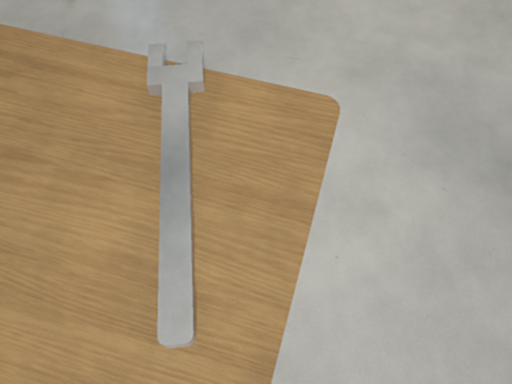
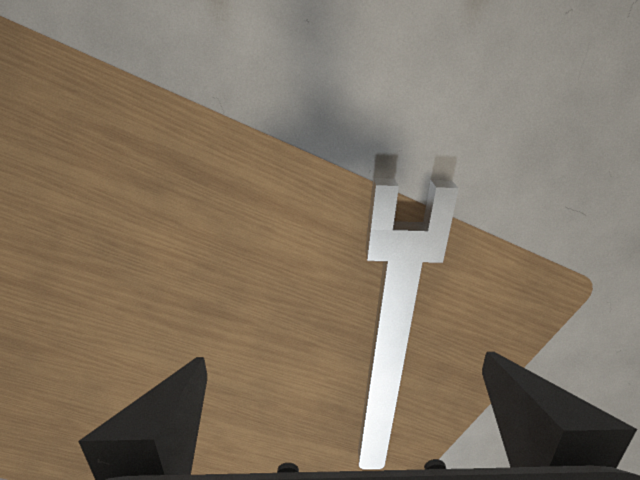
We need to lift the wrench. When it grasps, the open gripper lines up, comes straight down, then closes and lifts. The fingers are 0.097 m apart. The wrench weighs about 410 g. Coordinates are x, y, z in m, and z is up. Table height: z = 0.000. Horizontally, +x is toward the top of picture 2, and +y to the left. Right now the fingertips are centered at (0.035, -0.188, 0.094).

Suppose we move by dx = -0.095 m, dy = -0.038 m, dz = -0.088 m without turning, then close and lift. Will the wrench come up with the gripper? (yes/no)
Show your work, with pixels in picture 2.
Open fingertips: (314, 373) and (464, 370)
Their height above the table: 0.006 m
Way in: clear.
The fingers overlap it by 0.005 m from their tips.
Width at the pads: 0.018 m
Once gripped, the pads press on it head-on.
Weight: about 410 g
Center of mass: (390, 338), 0.027 m horizontally from the middle of where it's gripped
The pads can hold that.
Answer: yes

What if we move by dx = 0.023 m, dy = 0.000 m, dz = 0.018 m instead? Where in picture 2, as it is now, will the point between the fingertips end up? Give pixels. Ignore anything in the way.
(352, 349)

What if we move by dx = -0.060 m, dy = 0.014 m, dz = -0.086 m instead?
(309, 333)

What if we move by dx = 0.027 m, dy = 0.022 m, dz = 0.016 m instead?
(275, 335)

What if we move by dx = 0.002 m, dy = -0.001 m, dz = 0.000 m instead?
(347, 359)

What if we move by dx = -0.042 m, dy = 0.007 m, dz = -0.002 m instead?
(325, 436)

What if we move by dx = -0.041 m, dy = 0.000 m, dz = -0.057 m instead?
(335, 341)

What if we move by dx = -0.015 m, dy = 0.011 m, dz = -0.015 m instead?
(314, 363)

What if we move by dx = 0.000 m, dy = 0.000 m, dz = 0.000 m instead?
(344, 364)
